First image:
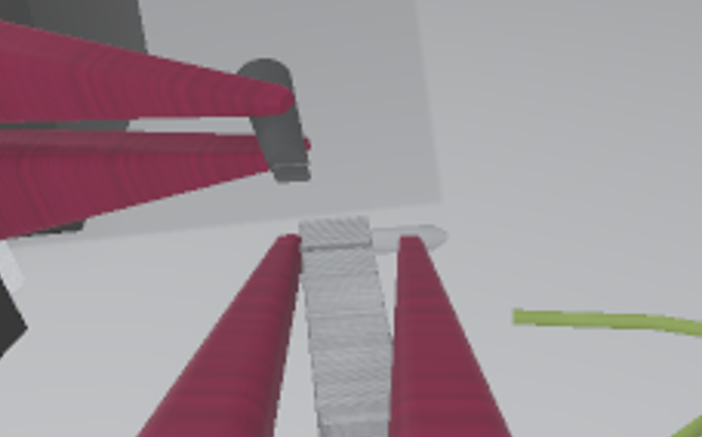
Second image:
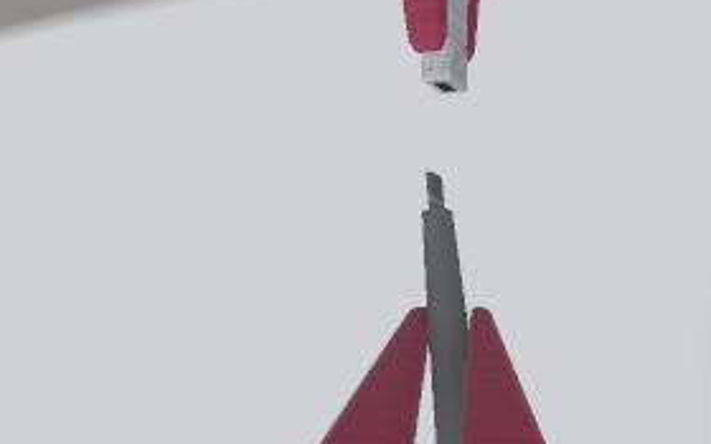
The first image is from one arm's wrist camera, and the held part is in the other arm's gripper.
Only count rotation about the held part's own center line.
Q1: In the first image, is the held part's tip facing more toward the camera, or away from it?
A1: Toward

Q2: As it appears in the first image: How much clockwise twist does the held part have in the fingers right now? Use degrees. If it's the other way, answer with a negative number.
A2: +17

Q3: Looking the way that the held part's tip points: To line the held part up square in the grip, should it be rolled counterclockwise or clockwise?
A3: Clockwise
